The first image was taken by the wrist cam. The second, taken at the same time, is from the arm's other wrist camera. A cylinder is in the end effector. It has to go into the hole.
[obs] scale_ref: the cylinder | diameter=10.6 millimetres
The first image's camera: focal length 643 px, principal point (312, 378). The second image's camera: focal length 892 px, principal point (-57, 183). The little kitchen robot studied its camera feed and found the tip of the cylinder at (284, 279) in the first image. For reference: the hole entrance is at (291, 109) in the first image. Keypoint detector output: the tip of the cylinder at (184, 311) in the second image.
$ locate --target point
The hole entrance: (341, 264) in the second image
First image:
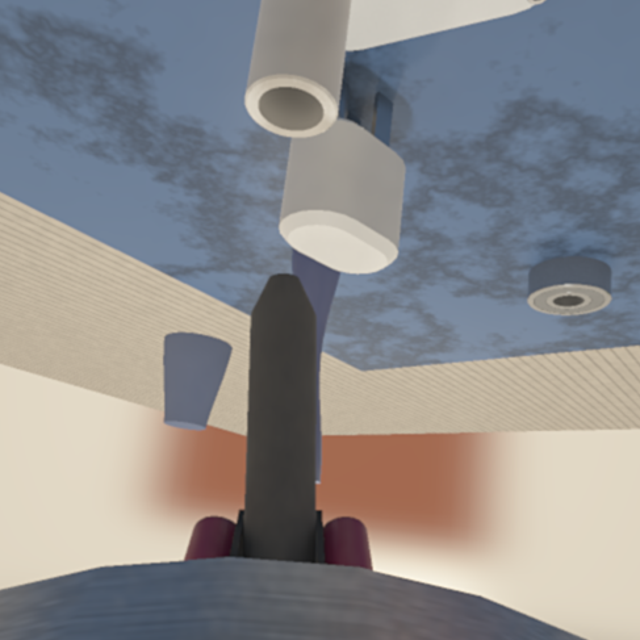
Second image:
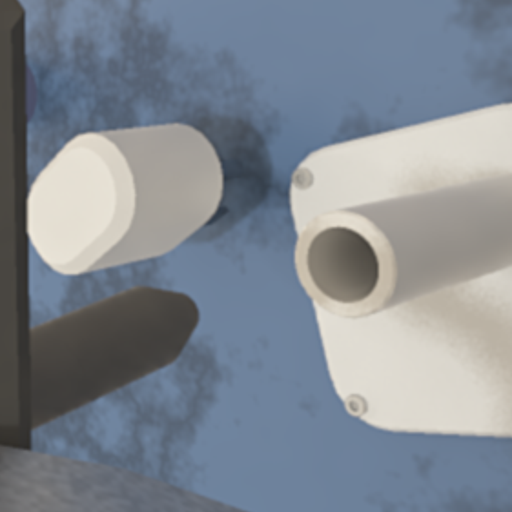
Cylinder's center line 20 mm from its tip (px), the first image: (282, 399)
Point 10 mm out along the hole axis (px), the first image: (283, 161)
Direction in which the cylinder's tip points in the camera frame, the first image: [0.00, -0.96, 0.26]
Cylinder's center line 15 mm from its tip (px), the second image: (100, 347)
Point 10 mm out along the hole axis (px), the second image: (299, 276)
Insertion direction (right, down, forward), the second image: [0.83, -0.11, 0.55]
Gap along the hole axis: 29.3 mm
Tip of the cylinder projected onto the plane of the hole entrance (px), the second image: (318, 273)
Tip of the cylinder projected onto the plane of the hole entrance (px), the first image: (305, 124)

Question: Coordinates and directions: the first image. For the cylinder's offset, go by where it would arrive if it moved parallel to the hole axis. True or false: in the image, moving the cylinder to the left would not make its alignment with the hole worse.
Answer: True

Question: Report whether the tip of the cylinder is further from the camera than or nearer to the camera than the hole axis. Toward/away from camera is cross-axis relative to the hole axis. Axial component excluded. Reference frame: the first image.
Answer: Further

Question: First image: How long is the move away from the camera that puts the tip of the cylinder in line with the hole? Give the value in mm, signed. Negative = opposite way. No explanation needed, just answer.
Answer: -3.1

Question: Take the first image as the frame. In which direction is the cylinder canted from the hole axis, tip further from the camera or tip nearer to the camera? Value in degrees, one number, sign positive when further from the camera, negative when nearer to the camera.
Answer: 1.3

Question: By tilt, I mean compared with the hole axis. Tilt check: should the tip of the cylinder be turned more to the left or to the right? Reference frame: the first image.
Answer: right

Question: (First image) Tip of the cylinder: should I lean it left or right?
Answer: Right.

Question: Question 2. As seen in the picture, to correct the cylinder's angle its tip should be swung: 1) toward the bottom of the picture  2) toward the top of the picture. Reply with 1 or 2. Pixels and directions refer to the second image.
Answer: 1

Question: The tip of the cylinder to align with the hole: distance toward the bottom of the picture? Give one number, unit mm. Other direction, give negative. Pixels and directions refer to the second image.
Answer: -0.2

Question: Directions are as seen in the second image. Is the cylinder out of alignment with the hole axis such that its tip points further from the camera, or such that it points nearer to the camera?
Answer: Nearer

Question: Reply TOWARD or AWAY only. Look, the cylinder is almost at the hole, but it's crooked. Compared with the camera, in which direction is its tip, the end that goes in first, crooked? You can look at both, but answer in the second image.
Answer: TOWARD
